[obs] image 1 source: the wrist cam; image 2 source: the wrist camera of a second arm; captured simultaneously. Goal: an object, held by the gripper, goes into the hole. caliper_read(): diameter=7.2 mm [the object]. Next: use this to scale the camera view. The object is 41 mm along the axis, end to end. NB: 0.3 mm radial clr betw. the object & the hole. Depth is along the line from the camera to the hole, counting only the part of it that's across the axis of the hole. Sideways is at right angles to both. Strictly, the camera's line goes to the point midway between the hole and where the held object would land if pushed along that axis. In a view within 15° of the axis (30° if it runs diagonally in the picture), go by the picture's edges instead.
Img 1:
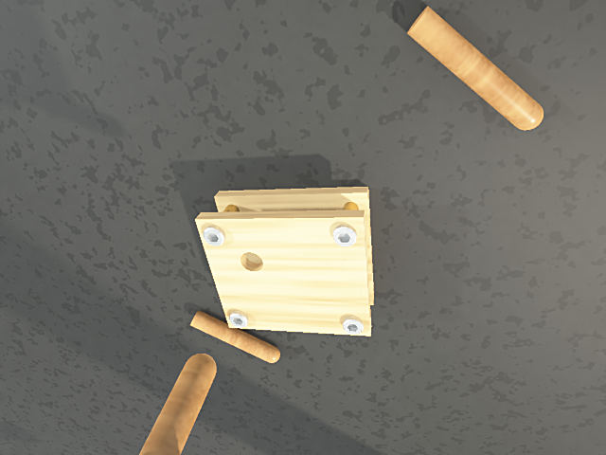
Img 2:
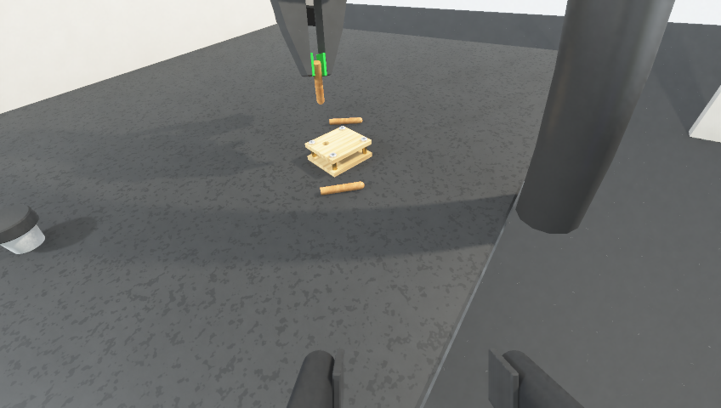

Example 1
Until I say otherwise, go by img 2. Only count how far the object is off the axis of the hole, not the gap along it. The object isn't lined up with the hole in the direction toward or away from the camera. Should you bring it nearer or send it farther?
Nearer
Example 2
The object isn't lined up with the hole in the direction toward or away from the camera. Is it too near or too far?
Too far
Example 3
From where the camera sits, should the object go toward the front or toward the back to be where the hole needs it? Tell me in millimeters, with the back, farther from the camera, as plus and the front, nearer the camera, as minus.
-4 mm
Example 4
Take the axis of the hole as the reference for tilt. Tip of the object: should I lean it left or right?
Right.
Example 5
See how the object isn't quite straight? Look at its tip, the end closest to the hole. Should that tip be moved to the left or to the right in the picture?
Right
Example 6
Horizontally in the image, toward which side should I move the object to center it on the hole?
The left.
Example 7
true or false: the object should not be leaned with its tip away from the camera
true
